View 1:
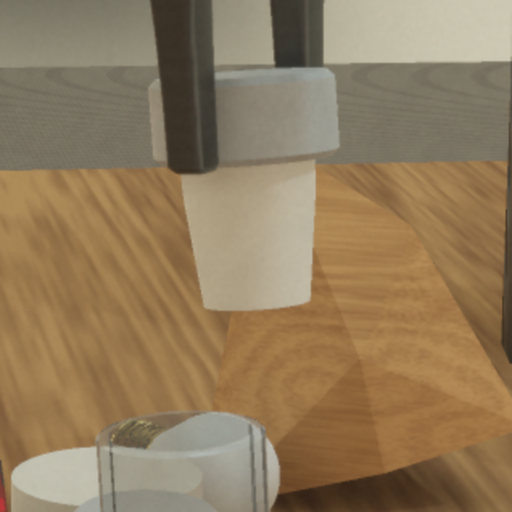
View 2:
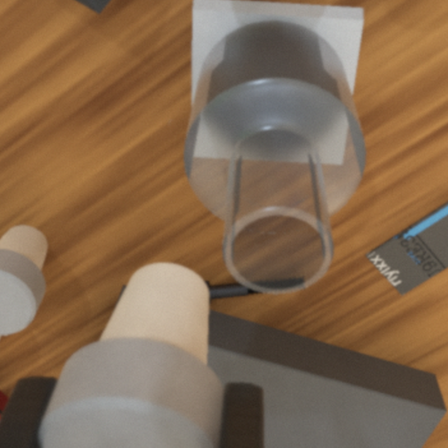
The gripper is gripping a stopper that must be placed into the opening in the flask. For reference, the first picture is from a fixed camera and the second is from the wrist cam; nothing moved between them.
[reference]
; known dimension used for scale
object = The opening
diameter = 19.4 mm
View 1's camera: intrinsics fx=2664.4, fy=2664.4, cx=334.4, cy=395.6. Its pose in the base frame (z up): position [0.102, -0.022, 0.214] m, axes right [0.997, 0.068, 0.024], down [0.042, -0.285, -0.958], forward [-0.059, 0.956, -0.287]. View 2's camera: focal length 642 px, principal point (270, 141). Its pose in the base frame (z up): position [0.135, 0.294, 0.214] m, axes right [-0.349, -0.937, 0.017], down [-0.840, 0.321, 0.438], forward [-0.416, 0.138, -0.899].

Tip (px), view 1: (257, 303)
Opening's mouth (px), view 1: (180, 431)
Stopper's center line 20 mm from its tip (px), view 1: (247, 159)
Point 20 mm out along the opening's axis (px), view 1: (172, 286)
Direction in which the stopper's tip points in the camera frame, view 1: [0.06, 0.98, 0.17]
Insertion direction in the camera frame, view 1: [0.04, 0.97, 0.25]
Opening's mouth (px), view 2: (278, 253)
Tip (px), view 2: (168, 292)
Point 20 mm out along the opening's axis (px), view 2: (280, 327)
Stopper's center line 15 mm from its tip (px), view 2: (151, 360)
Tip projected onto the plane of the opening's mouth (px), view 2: (177, 245)
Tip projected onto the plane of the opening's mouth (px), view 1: (261, 395)
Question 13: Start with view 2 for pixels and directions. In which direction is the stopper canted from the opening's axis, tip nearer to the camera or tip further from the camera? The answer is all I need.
Nearer
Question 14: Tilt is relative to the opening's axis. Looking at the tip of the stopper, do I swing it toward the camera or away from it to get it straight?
Away
